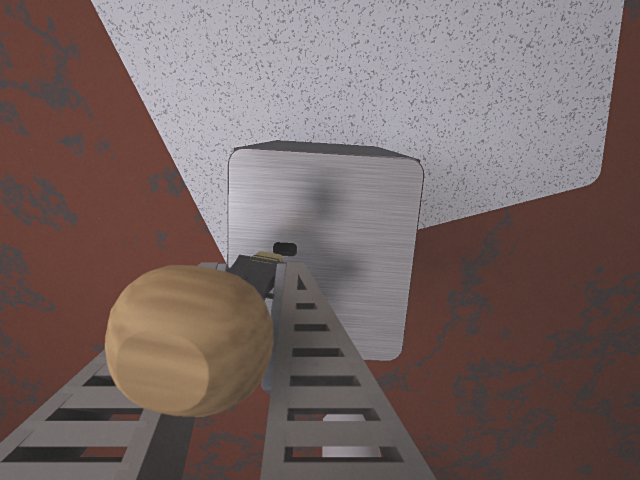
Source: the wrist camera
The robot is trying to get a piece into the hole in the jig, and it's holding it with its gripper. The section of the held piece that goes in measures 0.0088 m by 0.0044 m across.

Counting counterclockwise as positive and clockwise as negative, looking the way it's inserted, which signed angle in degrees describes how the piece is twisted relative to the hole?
-6°
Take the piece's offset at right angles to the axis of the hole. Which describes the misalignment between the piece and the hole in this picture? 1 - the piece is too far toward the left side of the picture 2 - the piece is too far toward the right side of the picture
1
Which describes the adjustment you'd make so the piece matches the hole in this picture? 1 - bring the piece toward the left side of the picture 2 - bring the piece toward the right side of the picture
2
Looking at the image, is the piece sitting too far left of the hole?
Yes
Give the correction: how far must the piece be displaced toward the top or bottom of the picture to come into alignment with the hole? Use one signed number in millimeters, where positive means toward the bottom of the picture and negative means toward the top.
+1.8 mm
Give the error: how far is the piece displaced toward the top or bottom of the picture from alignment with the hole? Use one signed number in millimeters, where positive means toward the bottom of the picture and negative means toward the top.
-1.8 mm
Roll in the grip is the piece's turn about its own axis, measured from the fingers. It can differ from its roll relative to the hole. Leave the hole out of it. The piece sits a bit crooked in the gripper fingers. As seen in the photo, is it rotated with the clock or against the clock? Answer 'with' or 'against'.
with
